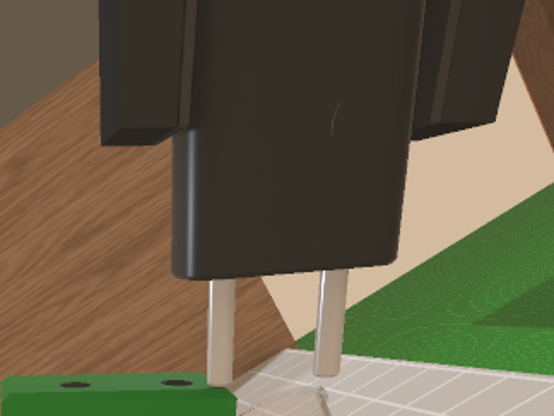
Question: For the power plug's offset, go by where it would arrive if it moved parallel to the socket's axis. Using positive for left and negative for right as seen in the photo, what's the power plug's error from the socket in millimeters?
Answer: -25.7 mm

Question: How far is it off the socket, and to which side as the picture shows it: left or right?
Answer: 25.7 mm to the right

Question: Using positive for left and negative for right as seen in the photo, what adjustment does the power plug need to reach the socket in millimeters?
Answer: +25.7 mm

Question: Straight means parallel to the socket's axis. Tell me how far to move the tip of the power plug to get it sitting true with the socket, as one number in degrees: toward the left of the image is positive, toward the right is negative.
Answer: 3.6°

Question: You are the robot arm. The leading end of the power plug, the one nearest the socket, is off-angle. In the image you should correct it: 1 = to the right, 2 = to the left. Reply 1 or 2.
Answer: 2

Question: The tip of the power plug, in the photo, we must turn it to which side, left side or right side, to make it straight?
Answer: left
